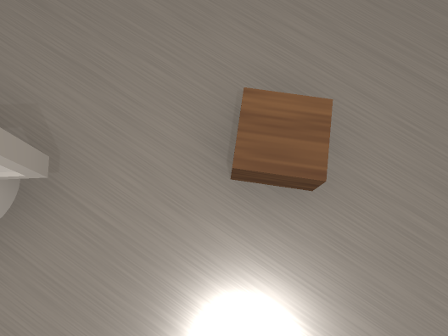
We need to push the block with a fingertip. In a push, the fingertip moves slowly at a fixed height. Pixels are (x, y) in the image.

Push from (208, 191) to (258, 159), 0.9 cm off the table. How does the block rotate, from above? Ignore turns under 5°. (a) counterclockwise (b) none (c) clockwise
b
